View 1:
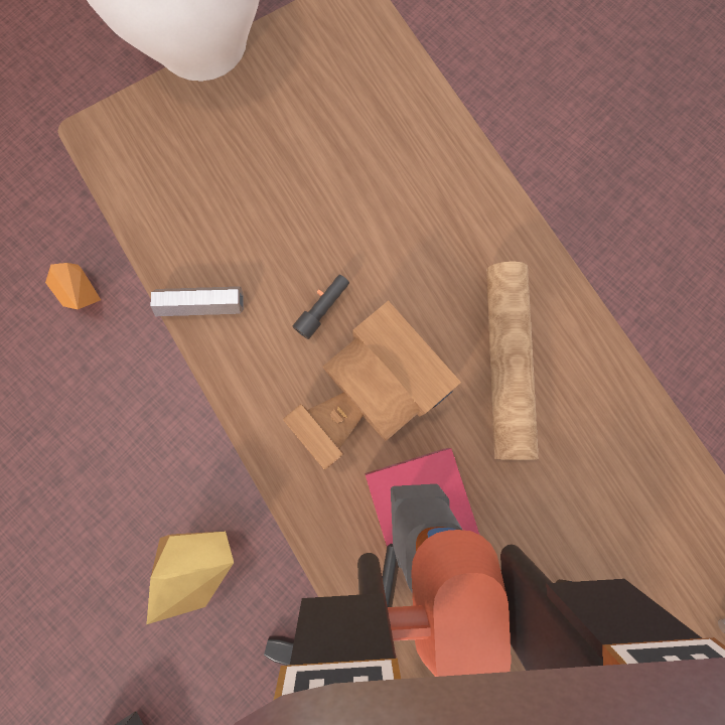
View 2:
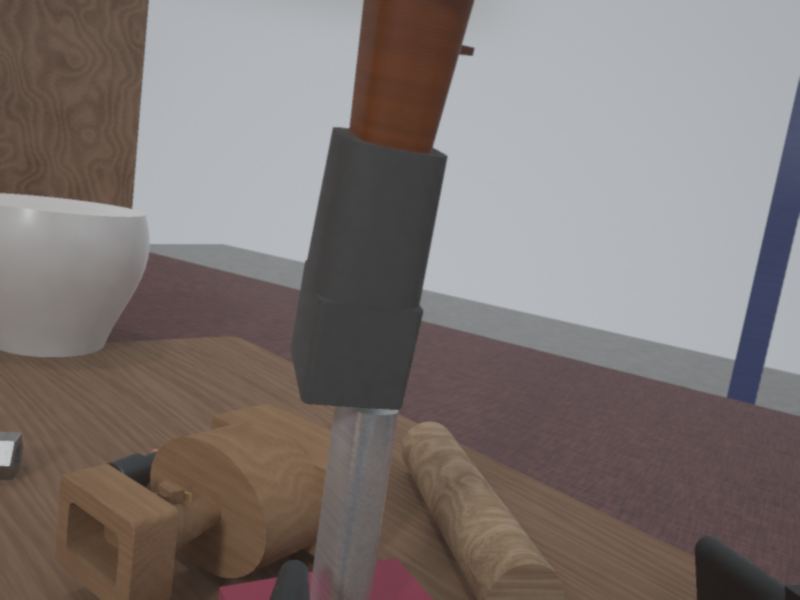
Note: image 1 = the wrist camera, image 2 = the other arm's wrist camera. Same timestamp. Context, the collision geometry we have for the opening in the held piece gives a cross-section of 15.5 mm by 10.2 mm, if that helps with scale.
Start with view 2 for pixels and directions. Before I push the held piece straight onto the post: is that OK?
Not yet. Tilt the held piece's rear end 3 degrees to the left and 9 degrees away from the viewer, pivoting on its leading end. Twist it 14 degrees anticlockwise, as seen from its rear end. Move the held piece 5.3 mm to the right and 1.4 mm toward the viewer. Then guide it straight on.
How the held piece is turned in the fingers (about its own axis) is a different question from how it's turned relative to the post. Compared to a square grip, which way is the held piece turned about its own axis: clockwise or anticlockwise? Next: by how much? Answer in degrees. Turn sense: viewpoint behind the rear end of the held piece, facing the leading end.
0 degrees
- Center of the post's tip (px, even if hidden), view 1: [427, 520]
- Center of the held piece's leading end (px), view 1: [416, 515]
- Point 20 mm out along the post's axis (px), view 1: [434, 528]
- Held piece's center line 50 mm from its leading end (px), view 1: [439, 565]
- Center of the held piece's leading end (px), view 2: [342, 377]
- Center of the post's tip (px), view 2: [366, 402]
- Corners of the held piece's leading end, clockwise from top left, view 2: [289, 348], [377, 356], [403, 411], [301, 404]
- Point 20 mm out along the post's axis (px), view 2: [380, 303]
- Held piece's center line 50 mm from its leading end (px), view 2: [391, 124]
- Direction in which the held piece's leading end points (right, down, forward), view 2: [-0.20, 0.93, 0.31]
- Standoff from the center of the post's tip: 3.9 mm
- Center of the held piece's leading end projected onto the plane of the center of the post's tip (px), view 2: [340, 396]
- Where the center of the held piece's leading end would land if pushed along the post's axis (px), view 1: [414, 514]
